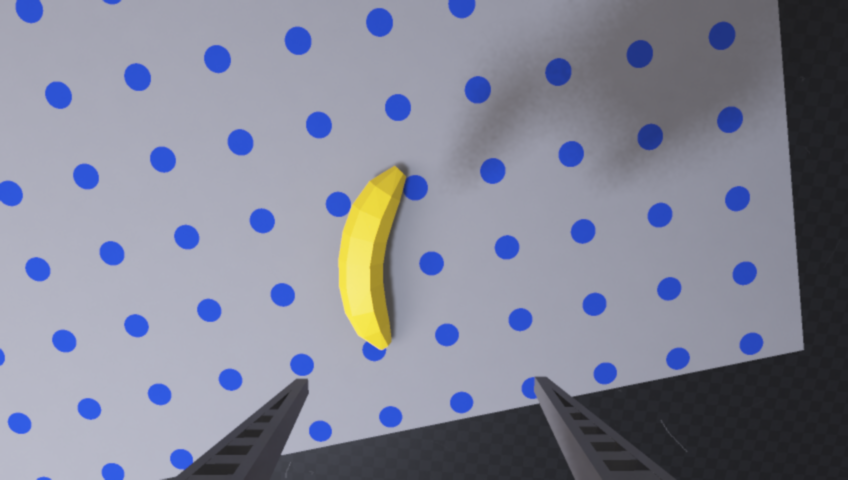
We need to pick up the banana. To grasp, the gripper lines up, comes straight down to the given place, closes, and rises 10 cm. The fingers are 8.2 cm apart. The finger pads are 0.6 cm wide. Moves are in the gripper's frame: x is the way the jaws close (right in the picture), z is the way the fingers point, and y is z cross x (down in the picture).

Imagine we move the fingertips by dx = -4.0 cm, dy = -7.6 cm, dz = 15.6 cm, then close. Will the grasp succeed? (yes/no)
no

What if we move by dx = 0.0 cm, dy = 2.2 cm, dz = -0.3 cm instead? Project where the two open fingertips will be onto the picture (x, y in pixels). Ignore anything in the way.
(309, 446) and (533, 444)

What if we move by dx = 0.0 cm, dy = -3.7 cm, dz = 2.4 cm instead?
(320, 270) and (521, 268)

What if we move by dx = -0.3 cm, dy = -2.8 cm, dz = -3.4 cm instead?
(257, 352) and (560, 350)

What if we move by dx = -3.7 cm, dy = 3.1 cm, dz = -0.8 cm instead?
(203, 479) and (434, 476)

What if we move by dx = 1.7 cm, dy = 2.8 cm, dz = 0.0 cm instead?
(358, 456) and (577, 454)

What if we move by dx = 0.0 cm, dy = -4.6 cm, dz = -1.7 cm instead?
(286, 272) and (555, 270)

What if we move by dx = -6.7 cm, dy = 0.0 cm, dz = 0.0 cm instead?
(121, 387) and (348, 385)
